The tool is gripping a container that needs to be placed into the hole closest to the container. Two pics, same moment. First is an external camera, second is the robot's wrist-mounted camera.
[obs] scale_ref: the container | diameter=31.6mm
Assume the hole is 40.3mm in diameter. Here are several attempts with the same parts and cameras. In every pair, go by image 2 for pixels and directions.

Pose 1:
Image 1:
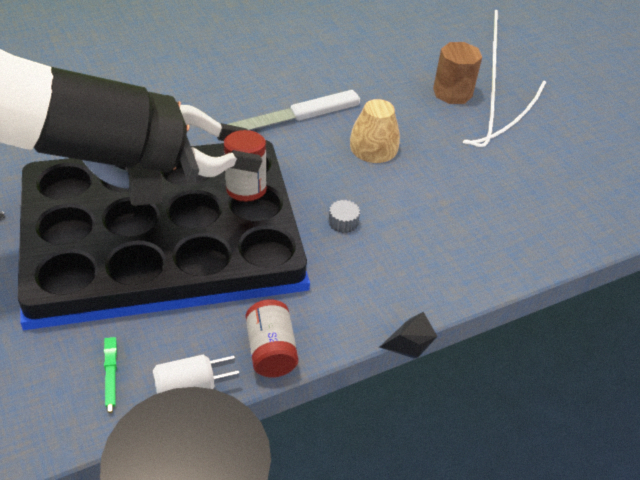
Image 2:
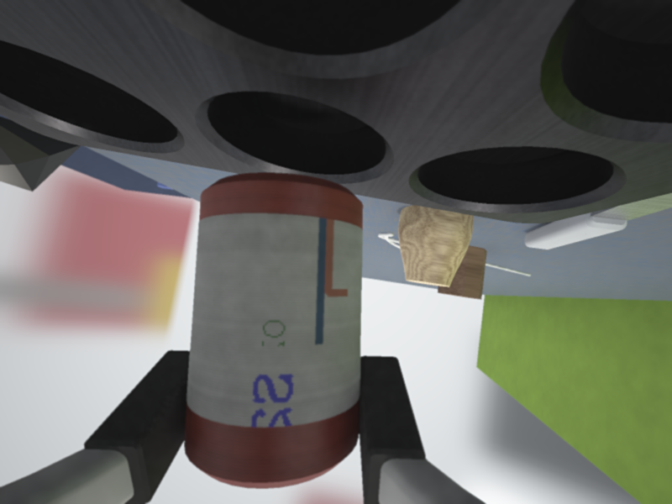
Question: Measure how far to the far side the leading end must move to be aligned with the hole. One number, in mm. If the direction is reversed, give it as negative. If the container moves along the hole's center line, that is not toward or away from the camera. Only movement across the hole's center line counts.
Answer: +7.5
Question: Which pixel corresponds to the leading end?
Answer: (285,195)
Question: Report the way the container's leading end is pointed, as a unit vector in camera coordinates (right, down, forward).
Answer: [0.03, -1.00, 0.09]

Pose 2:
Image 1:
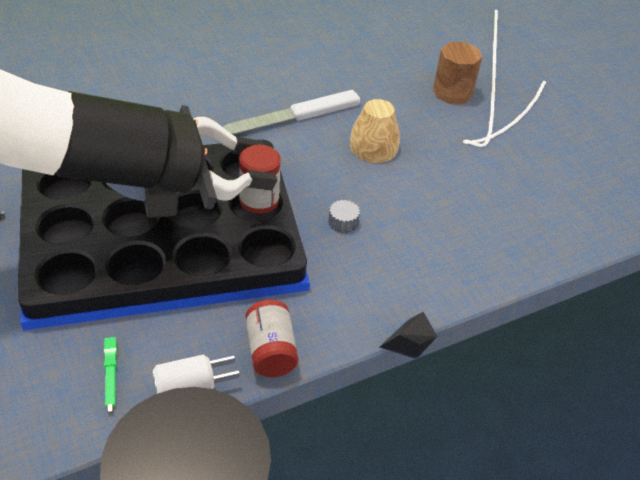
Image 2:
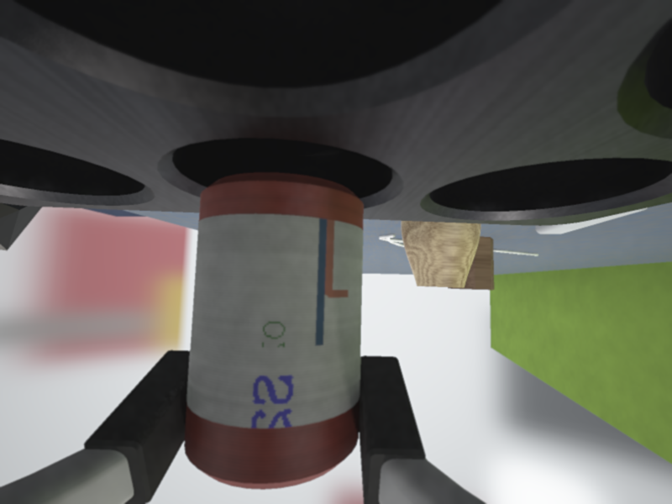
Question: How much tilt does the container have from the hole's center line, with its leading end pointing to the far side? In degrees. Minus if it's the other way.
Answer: 0
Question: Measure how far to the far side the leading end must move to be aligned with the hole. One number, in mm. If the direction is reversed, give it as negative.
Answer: -2.8
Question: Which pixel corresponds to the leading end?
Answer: (285,195)
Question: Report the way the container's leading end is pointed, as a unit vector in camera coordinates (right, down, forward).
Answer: [0.03, -1.00, 0.08]

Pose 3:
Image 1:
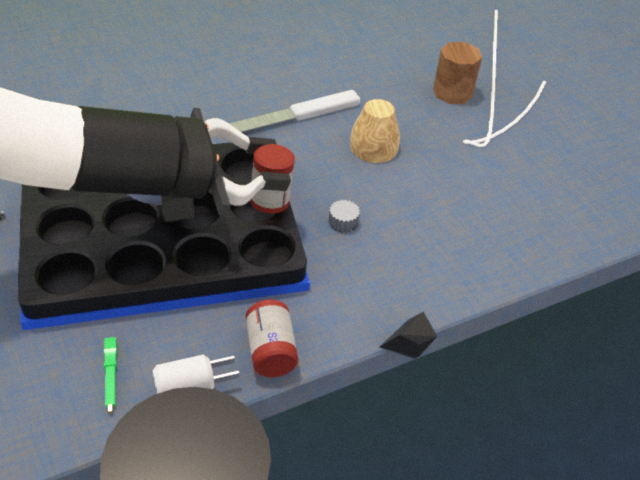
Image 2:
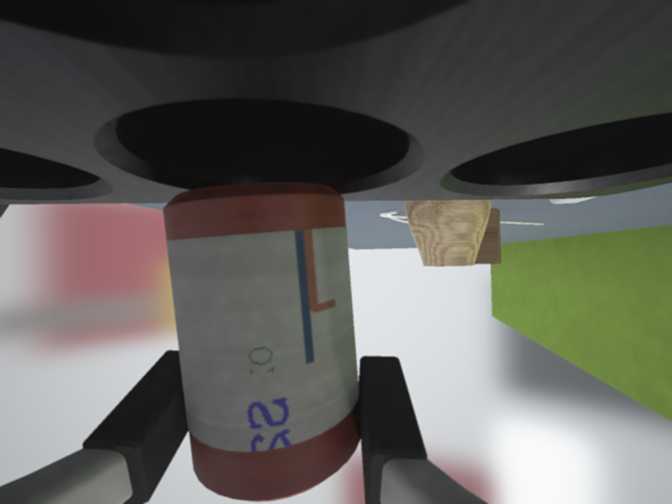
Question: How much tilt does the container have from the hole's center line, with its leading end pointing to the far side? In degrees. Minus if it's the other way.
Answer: -4
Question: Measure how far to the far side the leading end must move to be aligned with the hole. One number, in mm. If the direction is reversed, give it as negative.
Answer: -10.8
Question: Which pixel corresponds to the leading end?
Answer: (258,194)
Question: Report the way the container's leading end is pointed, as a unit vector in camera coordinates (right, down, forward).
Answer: [-0.08, -0.99, -0.07]
